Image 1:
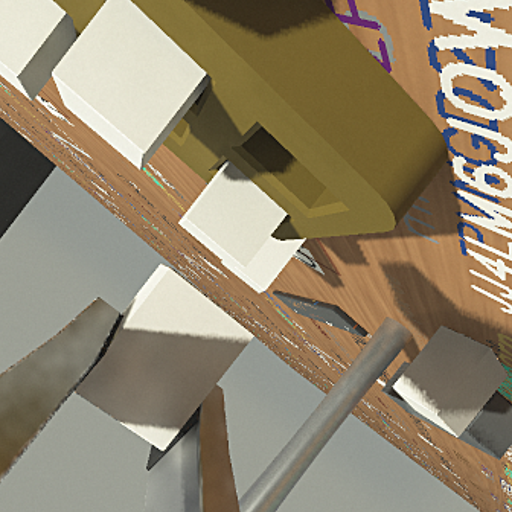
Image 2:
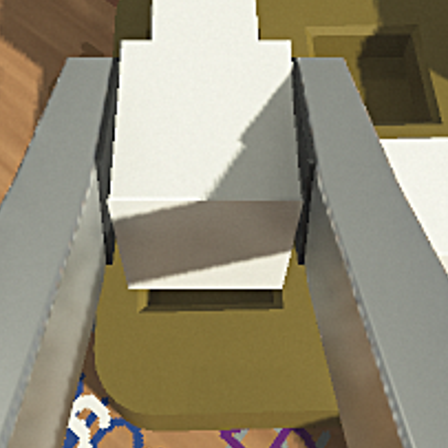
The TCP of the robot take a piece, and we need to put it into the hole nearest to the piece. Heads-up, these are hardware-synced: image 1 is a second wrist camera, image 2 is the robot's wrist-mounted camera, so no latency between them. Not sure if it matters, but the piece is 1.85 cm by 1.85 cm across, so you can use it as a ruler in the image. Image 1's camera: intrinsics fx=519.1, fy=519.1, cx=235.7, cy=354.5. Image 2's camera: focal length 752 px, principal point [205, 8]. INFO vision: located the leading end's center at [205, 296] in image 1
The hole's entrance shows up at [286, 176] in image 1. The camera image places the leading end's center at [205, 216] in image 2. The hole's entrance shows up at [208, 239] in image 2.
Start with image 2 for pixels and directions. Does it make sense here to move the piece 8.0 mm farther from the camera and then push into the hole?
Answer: Yes. It's already straight, so go ahead.
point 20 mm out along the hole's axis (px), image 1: [223, 256]
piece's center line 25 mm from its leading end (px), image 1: [122, 402]
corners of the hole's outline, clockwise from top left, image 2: [149, 184], [265, 181], [274, 300], [146, 303]
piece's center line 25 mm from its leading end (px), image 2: [205, 118]
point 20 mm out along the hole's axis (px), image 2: [209, 187]
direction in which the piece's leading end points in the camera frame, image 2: [0.00, 0.62, 0.79]
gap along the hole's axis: 28.8 mm
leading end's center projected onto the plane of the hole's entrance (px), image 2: [205, 288]
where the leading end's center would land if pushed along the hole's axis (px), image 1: [302, 173]
